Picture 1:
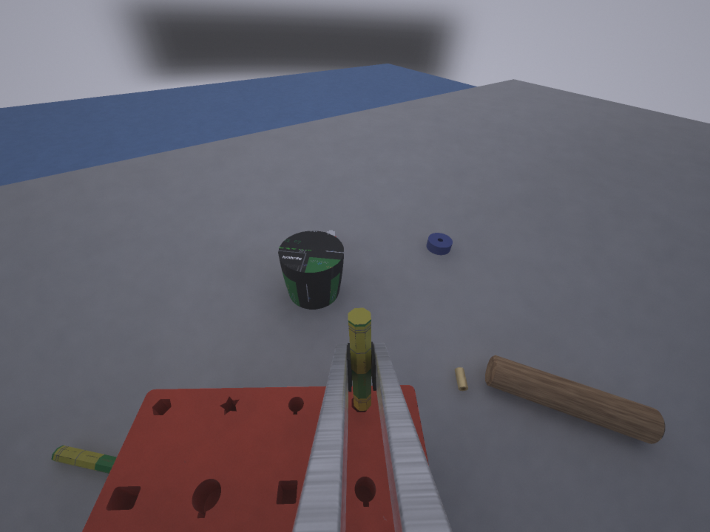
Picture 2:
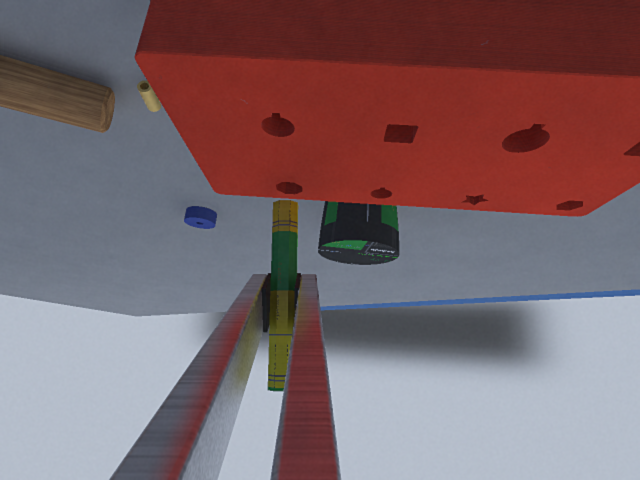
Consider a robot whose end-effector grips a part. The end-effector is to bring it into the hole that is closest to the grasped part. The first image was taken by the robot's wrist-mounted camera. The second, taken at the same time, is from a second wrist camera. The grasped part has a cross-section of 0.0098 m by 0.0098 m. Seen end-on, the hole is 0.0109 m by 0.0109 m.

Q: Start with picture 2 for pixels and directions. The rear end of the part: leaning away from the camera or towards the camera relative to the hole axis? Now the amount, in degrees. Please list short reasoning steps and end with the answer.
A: If it were straight, the part would be seen about 66° from end-on
It's seen about 72° from end-on
Its rear end leans 72 - 66 = 6° away from the camera, so its leading end points towards the camera
=> away, 6°

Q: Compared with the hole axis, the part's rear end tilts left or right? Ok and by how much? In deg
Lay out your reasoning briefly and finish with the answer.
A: Leading end at x=285, y=203
50 mm back along its center line: x=283, y=332
If it were straight, that would be at x=271, y=331
The difference has a component of 11.7 px right
At about 2.76 px/mm, that's 11.7 / 2.76 = 4.2 mm
Its rear end leans asin(4.2 / 50) = 5° that way, so its leading end points left
=> right, 5°

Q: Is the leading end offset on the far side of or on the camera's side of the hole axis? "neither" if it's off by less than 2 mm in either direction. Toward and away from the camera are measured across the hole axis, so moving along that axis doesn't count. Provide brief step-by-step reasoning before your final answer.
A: Picture 2: leading end at x=285, y=203, hole at x=289, y=188
Picture 1: leading end at x=362, y=402, hole at x=360, y=402
Let g be the gap along the axis, d the offset away from picture 2's camera, and s the offset to the right in picture 2
s ≈ -0.7 mm
In picture 2 it looks 6.3 mm out along the axis: 0.9 g + 0.44 d = 6.3
In picture 1 it looks 0.5 mm out along the axis: 0.4 g + 0.92 d - 0.04 s = 0.5
Solving: g = 8.6 mm, d = -3.2 mm
=> camera's side
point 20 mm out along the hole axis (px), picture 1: x=362, y=387
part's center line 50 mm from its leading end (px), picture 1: x=360, y=345
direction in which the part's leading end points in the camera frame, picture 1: [0.03, 0.80, 0.60]
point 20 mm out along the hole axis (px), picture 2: x=284, y=233
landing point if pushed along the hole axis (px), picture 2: x=287, y=184
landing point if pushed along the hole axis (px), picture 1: x=361, y=408

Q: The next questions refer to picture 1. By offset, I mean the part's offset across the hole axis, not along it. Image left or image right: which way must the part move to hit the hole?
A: Image left

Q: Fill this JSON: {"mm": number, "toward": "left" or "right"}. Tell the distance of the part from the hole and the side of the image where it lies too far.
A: {"mm": 0.9, "toward": "right"}

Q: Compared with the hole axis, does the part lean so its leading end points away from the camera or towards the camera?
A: towards

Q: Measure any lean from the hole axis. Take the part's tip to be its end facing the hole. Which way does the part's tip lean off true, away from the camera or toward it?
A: Toward
